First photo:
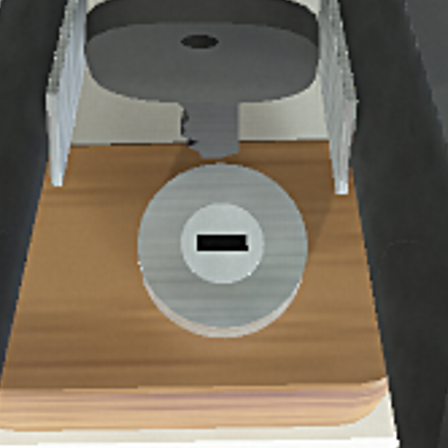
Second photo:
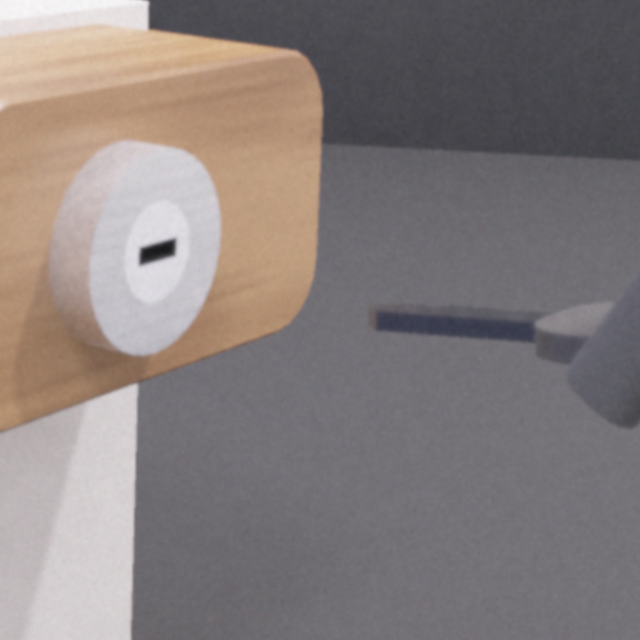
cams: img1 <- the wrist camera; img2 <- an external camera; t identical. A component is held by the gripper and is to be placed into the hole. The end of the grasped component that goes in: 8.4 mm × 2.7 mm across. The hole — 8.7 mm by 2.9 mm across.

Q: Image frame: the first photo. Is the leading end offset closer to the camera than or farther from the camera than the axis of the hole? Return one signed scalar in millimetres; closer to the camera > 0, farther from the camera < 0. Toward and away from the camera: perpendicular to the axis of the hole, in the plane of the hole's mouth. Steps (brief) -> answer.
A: The first photo: leading end at [210, 149], hole at [222, 242]
The second photo: leading end at [373, 314], hole at [157, 251]
Let g be the gap along the axis, d the offset away from the first photo's camera, and s the offset to the right in the first photo
s ≈ -2.4 mm
In the first photo it looks 13.5 mm out along the axis: 0.31 g + 0.95 d + 0.02 s = 13.5
In the second photo it looks 29.9 mm out along the axis: 0.8 g + 0.14 d - 0.58 s = 29.9
Solving: g = 35.1 mm, d = 2.8 mm
So: -2.8
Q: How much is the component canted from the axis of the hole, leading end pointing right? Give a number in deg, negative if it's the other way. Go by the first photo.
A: 1
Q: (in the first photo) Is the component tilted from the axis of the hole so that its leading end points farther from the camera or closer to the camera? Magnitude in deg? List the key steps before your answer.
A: If it were straight, the component would be seen about 22° from end-on
It's seen about 16° from end-on
Its back end leans 22 - 16 = 6° closer to the camera, so its leading end points farther from the camera
So: farther, 6°
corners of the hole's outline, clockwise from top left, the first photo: [197, 235], [247, 234], [247, 250], [197, 251]
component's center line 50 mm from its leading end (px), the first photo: [199, 19]
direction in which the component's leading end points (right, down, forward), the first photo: [0.06, 0.36, 0.93]
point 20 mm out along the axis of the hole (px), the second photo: [273, 275]
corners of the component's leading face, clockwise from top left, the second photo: [367, 306], [377, 303], [378, 322], [368, 325]
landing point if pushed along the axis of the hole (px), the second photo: [166, 270]
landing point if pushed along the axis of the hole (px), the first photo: [208, 225]
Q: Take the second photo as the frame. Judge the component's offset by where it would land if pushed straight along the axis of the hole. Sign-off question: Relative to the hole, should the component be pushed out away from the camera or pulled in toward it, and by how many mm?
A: In toward the camera, 3.1 mm
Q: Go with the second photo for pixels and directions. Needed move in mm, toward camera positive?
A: 3.1 mm
